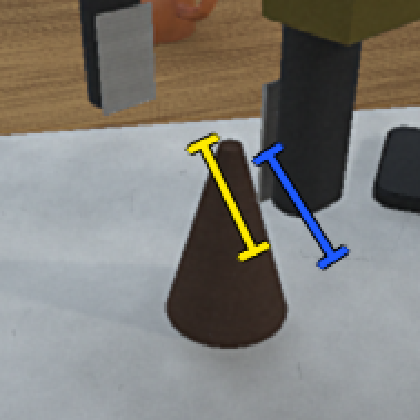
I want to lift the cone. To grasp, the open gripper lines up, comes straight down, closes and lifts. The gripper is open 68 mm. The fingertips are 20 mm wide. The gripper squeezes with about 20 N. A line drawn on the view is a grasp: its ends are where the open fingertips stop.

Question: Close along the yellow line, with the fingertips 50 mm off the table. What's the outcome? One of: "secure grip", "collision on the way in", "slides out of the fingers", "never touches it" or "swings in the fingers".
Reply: secure grip
